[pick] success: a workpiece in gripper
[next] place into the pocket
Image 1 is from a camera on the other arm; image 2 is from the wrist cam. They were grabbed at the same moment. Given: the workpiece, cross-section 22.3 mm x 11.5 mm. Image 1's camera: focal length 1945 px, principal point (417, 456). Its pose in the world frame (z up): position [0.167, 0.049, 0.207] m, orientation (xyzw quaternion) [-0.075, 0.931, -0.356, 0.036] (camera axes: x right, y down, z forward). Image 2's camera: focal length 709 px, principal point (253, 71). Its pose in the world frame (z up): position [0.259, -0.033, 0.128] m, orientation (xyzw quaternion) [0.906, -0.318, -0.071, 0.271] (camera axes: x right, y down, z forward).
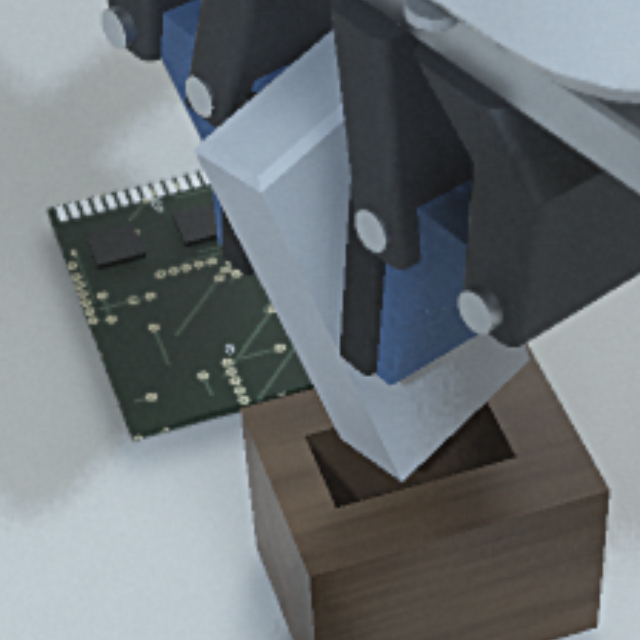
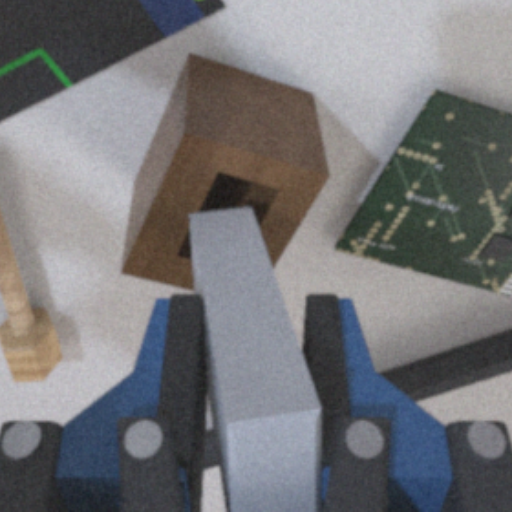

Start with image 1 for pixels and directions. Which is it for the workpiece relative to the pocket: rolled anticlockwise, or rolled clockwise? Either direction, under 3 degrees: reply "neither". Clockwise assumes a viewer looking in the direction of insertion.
Anticlockwise
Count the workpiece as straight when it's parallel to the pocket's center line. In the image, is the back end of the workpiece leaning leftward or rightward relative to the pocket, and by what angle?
Leftward, 15.4°
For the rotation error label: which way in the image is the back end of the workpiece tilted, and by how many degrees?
Left, 15.4°
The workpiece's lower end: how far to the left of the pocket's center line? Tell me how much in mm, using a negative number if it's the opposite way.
-3.5
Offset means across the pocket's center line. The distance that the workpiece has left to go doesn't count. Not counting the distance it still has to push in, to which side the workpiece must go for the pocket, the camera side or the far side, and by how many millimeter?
To the camera side, 1.8 mm.
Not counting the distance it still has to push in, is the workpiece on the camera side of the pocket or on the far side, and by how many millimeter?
On the far side, 1.8 mm.
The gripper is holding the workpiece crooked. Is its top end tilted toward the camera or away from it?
toward
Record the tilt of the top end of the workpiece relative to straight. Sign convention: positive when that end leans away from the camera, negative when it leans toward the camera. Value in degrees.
-3.7°
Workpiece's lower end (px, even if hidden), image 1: (437, 403)
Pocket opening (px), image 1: (409, 446)
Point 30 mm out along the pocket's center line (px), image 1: (405, 266)
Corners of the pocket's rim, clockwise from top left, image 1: (304, 435), (479, 387), (516, 457), (336, 508)
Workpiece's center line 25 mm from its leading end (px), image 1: (377, 267)
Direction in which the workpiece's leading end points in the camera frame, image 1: [0.28, 0.59, 0.76]
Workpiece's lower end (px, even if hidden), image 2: (222, 259)
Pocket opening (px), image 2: (226, 223)
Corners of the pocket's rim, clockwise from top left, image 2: (218, 171), (280, 189), (234, 270), (175, 255)
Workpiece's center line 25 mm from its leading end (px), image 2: (243, 348)
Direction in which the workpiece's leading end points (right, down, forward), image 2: [-0.17, -0.31, 0.93]
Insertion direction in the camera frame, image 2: [-0.04, -0.54, 0.84]
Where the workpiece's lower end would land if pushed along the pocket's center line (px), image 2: (222, 238)
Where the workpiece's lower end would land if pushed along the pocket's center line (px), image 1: (437, 435)
